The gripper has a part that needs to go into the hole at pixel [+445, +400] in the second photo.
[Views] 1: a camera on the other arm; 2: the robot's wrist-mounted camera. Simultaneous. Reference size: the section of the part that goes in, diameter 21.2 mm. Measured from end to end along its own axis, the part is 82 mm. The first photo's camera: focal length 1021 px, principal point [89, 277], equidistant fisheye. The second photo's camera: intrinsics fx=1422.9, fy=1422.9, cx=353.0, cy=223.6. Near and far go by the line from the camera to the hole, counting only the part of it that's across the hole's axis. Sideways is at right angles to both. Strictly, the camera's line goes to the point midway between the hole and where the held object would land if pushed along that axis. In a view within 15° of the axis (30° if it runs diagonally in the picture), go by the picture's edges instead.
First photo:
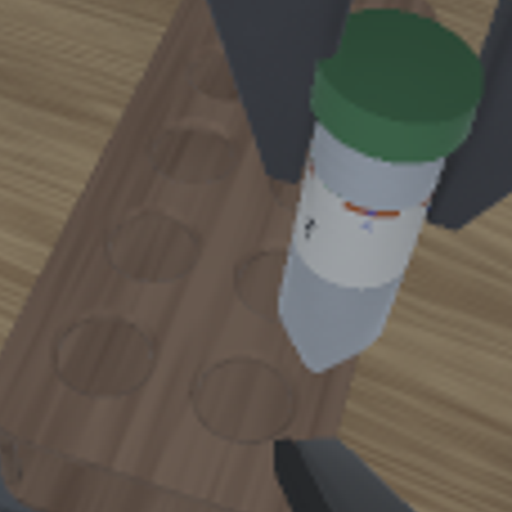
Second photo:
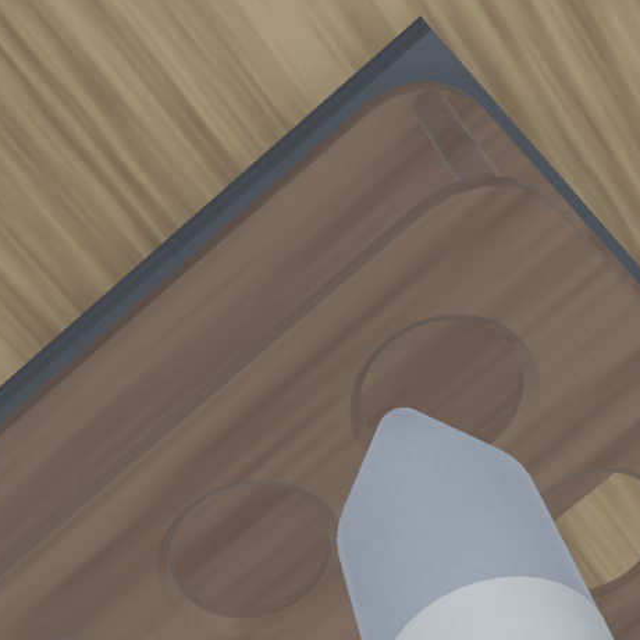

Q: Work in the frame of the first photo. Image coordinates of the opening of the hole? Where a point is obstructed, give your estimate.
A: [245, 394]

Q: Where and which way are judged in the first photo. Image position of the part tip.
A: [316, 361]

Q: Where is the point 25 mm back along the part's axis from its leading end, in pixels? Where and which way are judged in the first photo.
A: [337, 291]

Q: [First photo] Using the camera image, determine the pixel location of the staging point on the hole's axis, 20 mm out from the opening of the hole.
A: [255, 346]

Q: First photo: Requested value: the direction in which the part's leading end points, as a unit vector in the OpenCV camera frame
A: [0.02, 0.59, 0.80]

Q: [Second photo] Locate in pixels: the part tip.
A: [401, 427]

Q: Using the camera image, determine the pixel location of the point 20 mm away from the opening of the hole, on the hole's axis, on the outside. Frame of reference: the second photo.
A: [486, 490]

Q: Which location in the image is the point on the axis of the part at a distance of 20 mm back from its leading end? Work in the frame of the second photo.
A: [442, 534]

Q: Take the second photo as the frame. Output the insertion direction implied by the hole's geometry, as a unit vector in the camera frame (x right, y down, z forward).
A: [-0.18, -0.41, 0.90]

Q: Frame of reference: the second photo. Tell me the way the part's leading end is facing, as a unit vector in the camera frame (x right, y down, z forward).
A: [-0.18, -0.41, 0.90]

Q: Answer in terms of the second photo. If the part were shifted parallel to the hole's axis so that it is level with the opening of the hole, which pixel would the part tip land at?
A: [371, 348]

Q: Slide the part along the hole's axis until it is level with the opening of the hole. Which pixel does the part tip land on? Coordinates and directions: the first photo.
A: [302, 404]

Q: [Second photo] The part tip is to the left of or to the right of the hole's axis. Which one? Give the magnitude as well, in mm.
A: 6.2 mm left

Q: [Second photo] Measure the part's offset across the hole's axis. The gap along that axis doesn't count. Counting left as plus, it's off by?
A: 6.2 mm

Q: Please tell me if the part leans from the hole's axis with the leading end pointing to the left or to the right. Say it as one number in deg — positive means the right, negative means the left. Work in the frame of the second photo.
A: 0

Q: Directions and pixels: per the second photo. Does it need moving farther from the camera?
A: Yes.

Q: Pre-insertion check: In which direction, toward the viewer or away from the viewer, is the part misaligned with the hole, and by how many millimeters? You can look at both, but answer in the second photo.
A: Toward the viewer, 11.5 mm

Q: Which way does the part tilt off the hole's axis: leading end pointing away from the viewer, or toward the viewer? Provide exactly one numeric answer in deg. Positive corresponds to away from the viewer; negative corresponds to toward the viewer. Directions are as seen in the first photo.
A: 0

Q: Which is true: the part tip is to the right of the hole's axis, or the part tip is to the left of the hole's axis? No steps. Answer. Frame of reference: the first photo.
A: Right

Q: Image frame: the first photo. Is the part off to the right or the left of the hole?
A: It's off to the right.
